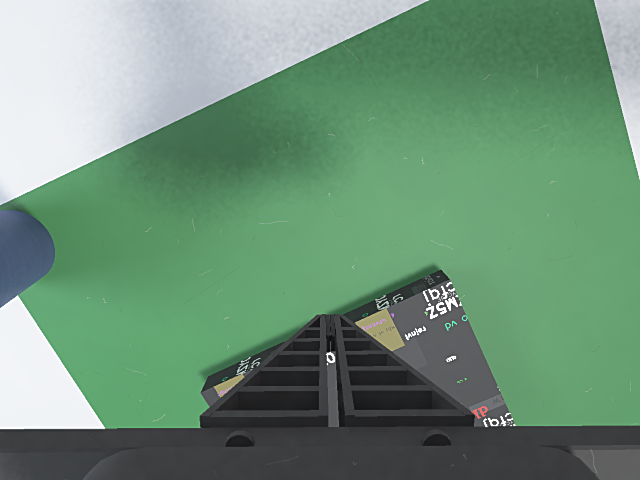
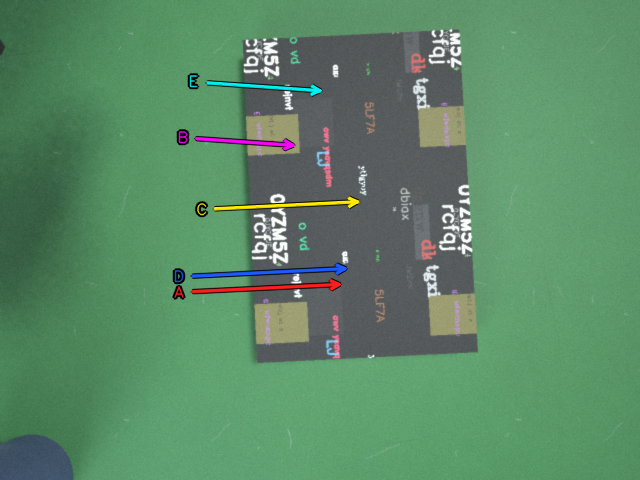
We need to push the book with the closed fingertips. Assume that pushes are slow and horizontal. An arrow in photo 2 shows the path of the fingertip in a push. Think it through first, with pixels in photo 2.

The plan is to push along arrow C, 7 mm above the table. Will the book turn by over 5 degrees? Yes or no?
Center of mass: [357, 196]
Path: [215, 208] to [357, 201]
Looking along the push, its line passes 3 mm right of the center of mass.
That leaves almost no lever to turn it.
Answer: No
